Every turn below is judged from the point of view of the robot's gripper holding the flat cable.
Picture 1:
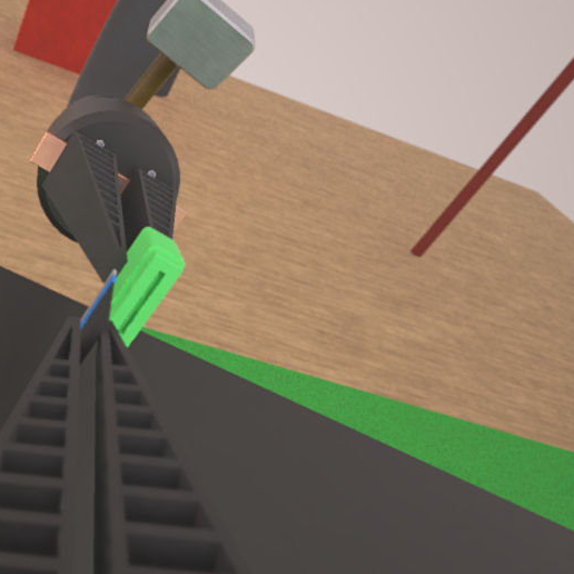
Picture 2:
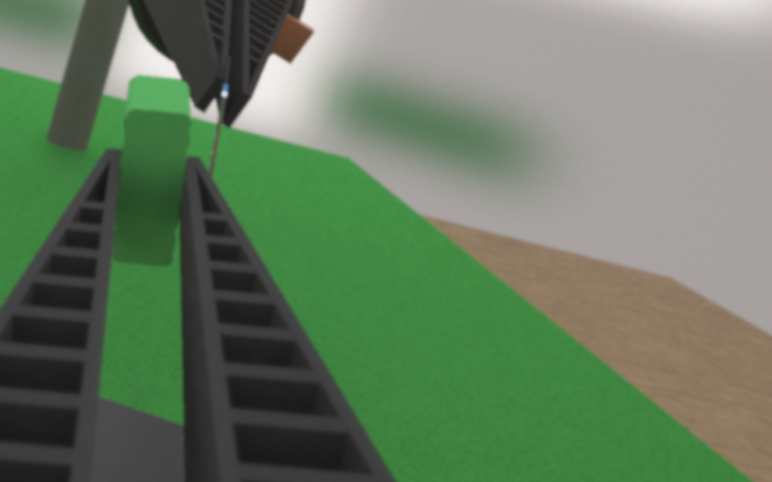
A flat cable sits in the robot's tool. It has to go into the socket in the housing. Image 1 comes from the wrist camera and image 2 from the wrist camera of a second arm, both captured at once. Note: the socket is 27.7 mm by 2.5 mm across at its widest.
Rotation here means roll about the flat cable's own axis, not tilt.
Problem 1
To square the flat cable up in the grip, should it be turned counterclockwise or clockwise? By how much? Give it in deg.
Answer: 24° counterclockwise
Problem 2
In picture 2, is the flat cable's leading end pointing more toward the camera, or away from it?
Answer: Toward
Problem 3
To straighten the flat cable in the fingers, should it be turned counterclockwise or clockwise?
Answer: Counterclockwise
